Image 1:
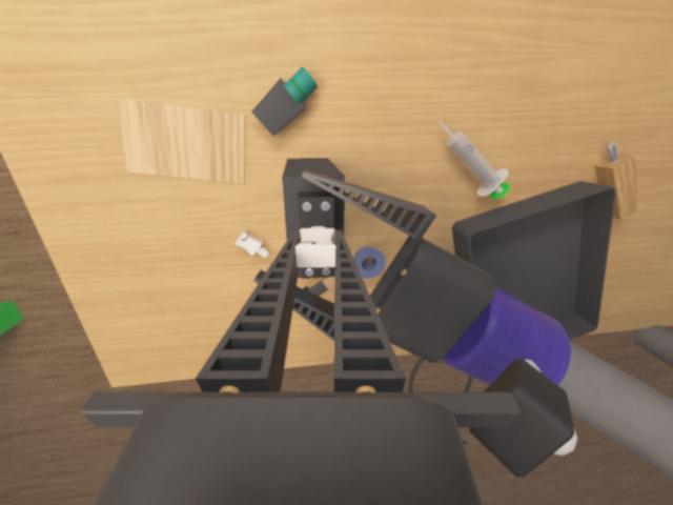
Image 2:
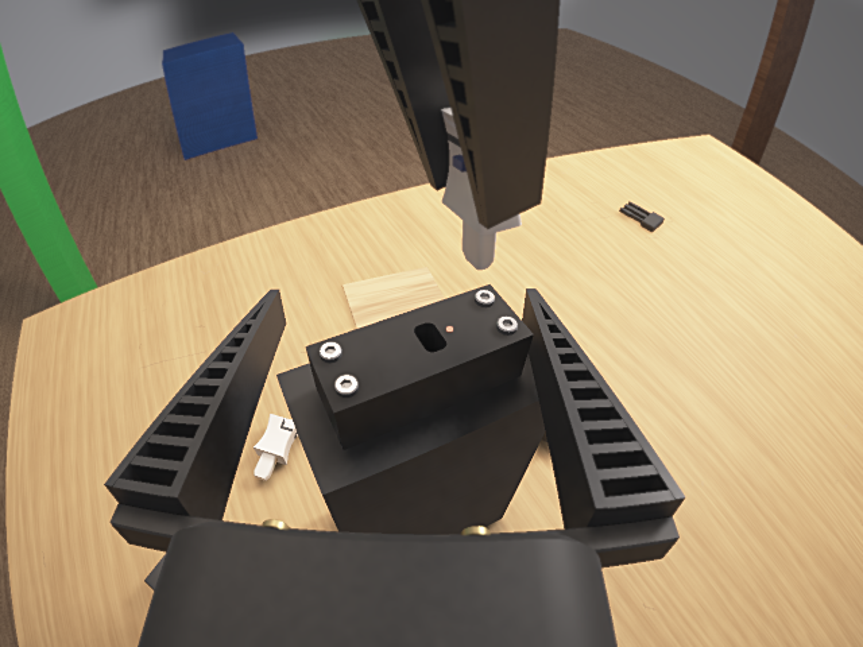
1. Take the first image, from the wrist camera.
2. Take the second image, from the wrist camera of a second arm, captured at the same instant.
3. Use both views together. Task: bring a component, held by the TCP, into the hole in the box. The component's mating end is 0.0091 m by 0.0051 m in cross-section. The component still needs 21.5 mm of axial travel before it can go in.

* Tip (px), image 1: x=318, y=229
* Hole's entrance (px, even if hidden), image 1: x=316, y=236
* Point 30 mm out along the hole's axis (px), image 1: x=320, y=255
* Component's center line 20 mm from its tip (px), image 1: x=317, y=242
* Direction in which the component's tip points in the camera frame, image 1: [-0.03, -0.41, 0.91]
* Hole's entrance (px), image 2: x=430, y=337
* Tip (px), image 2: x=477, y=262
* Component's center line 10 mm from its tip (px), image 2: x=479, y=227
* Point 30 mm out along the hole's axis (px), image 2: x=434, y=248
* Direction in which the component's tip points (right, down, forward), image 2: [0.01, 0.74, 0.67]
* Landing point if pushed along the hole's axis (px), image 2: x=469, y=322
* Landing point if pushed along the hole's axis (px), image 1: x=315, y=218

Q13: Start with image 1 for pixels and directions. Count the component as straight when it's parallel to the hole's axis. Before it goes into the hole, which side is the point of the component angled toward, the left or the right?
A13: It's angled toward the right.

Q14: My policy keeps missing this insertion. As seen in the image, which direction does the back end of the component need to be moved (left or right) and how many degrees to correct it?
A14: Right, 5 degrees

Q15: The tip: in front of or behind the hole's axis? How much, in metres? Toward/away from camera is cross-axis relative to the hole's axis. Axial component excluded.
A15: 0.0122 m in front

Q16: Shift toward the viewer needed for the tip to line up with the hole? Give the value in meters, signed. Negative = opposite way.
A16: -0.0122

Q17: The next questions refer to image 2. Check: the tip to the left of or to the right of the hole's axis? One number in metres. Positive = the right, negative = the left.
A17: +0.0102

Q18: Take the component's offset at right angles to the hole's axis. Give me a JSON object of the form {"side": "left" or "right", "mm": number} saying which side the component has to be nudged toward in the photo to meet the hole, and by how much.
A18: {"side": "left", "mm": 10.2}
